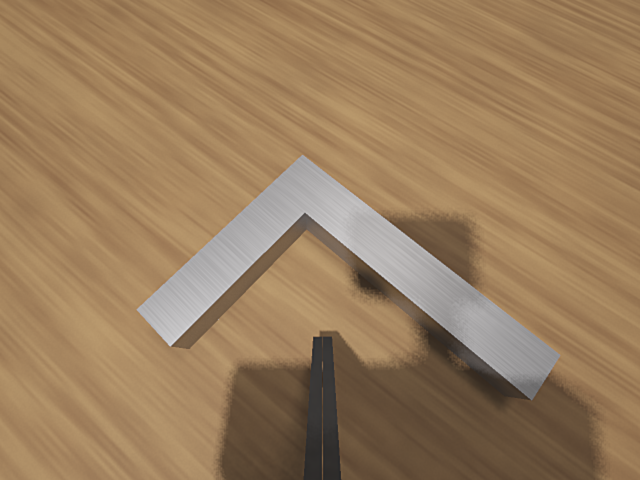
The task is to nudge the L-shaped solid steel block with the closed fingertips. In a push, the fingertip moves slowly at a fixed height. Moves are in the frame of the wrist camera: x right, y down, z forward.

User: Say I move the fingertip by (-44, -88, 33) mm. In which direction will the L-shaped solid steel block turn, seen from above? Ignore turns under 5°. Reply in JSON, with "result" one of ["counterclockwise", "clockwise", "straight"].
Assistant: {"result": "clockwise"}
